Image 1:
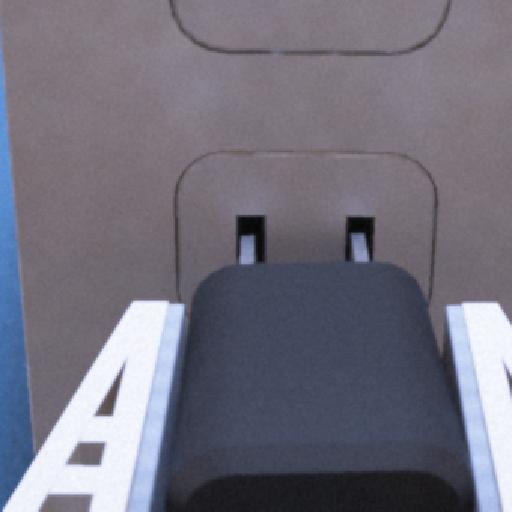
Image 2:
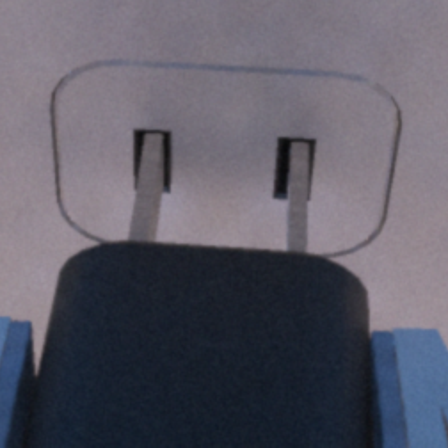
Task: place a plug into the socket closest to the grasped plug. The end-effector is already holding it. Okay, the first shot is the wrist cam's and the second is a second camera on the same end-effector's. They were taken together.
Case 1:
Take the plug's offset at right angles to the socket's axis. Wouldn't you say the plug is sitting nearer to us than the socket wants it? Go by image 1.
No
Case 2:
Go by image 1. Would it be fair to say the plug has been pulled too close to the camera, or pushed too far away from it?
pushed
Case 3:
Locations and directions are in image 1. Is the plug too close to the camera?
No.
